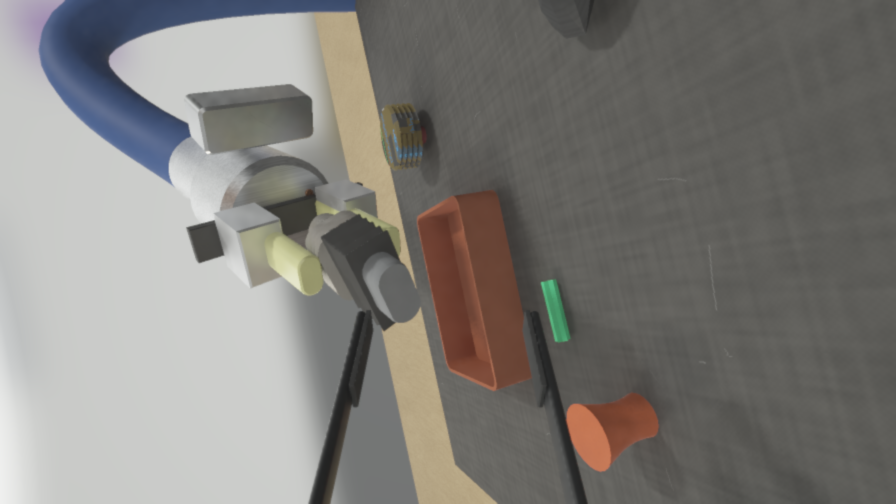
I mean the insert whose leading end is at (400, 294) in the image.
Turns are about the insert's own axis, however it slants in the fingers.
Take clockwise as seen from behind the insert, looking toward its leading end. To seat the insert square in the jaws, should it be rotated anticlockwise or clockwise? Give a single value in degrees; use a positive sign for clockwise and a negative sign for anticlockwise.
-16.8
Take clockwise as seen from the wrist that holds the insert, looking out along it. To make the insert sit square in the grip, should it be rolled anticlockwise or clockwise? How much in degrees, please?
anticlockwise, 16.8°
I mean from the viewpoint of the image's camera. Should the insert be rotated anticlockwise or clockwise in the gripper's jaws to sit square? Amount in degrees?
clockwise, 16.8°
